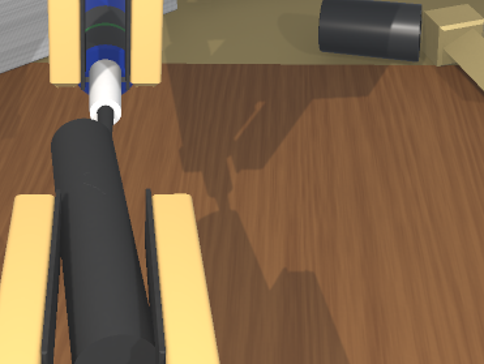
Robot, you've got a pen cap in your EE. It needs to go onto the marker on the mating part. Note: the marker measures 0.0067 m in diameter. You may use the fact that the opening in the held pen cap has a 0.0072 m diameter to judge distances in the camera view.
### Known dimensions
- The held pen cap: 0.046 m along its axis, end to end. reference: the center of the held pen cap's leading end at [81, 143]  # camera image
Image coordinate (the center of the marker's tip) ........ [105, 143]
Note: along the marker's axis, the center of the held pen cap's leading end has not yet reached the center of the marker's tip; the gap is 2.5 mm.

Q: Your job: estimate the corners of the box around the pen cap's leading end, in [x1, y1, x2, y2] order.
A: [50, 117, 112, 169]
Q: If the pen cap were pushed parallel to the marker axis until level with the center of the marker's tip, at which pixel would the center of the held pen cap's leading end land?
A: [82, 135]
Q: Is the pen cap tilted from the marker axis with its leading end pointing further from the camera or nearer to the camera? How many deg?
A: 1.0° nearer
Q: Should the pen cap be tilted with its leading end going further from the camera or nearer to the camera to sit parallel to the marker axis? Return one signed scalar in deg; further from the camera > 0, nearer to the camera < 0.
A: 1.0
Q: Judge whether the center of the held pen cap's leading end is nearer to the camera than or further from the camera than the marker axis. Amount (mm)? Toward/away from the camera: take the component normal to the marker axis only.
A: 1.5 mm nearer
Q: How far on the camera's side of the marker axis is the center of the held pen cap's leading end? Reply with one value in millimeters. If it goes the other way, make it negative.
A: 1.5
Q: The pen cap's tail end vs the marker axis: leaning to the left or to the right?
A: Right
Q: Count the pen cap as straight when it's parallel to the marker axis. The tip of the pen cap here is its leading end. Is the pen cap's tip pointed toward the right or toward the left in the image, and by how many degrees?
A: Toward the left, 6.8°
